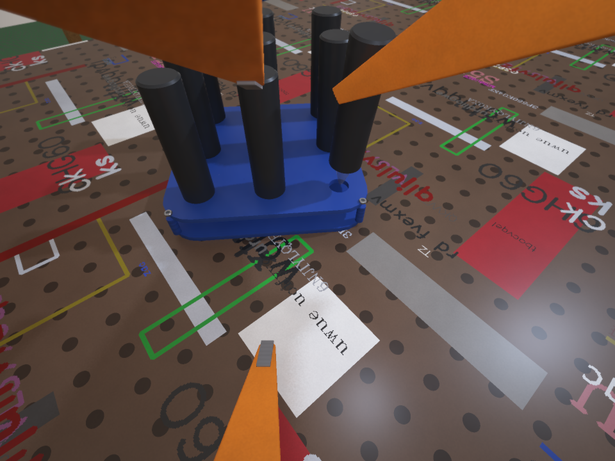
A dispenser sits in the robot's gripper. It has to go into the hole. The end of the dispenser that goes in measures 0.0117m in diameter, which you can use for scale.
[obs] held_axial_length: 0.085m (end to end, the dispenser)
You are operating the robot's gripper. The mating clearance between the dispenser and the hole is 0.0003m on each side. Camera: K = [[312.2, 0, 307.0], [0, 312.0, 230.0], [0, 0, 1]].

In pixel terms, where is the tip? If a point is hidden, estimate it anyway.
(340, 182)
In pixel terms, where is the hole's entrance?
(338, 185)
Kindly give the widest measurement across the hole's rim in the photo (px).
20 px
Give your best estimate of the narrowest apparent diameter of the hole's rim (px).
13 px
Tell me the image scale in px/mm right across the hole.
1.6
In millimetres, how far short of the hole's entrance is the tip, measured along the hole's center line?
1.2 mm
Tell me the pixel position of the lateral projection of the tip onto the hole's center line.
(339, 184)
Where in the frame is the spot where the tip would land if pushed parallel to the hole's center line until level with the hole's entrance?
(340, 184)
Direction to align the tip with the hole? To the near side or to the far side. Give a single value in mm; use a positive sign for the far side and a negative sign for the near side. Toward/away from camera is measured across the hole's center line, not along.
-1.2
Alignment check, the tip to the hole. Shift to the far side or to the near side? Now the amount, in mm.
Near side, 1.2 mm
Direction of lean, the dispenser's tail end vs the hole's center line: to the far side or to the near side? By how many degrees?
Near side, 4°
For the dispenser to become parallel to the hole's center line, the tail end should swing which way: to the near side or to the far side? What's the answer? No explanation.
Far side
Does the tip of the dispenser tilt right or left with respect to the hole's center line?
Left
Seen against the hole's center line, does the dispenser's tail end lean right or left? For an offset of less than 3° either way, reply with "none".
Right
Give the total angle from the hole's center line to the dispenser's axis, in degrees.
6°
